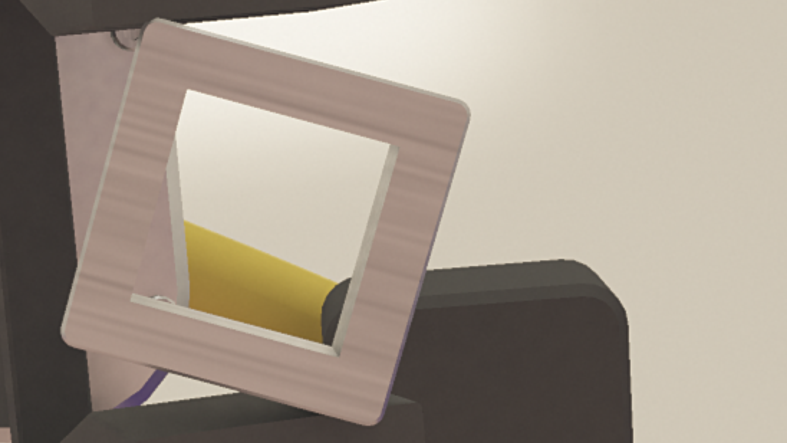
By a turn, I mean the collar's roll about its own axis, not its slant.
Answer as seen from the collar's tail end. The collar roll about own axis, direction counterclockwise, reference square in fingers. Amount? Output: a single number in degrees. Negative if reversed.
21
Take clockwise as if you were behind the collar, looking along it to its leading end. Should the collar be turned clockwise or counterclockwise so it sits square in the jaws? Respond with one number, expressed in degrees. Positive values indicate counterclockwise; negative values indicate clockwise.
-21
